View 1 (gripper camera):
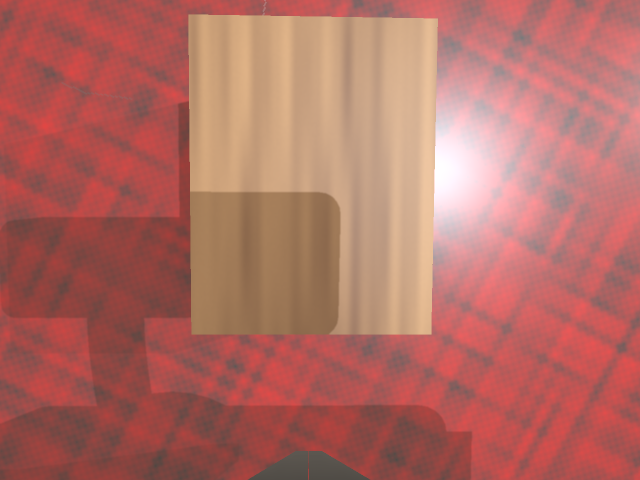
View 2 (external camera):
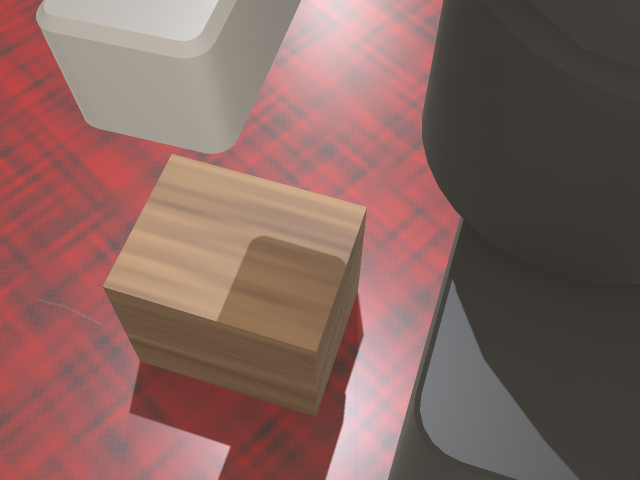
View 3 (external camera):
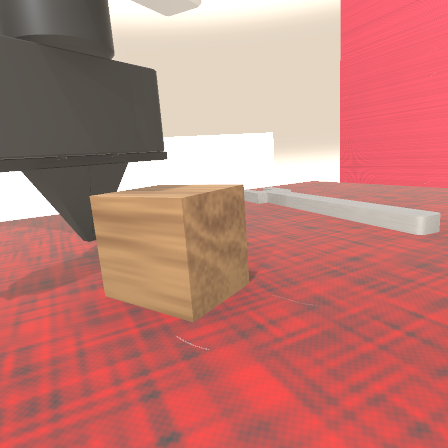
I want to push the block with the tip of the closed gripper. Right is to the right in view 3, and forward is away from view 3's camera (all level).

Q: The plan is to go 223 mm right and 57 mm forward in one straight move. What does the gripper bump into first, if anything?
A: The block
